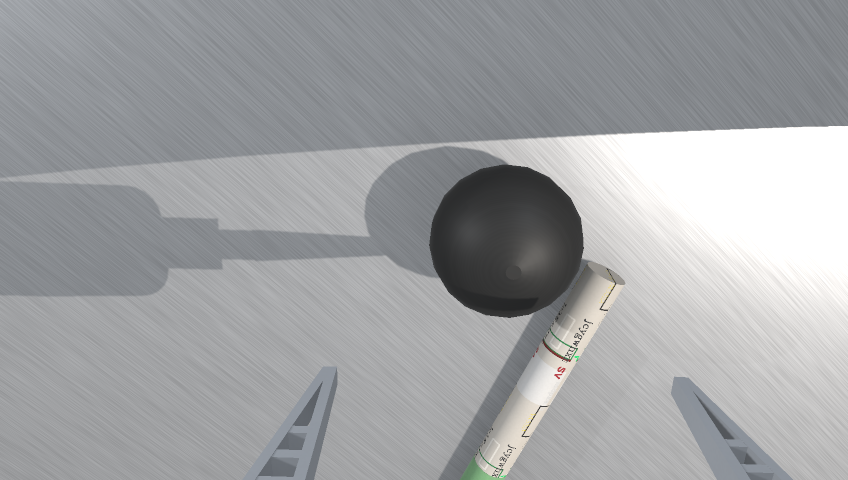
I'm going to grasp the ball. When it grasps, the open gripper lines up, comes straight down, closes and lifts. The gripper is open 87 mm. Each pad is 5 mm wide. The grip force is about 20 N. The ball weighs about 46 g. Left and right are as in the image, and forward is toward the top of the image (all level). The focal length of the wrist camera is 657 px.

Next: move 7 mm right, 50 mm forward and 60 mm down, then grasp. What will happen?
The fingers miss it, and close on air.
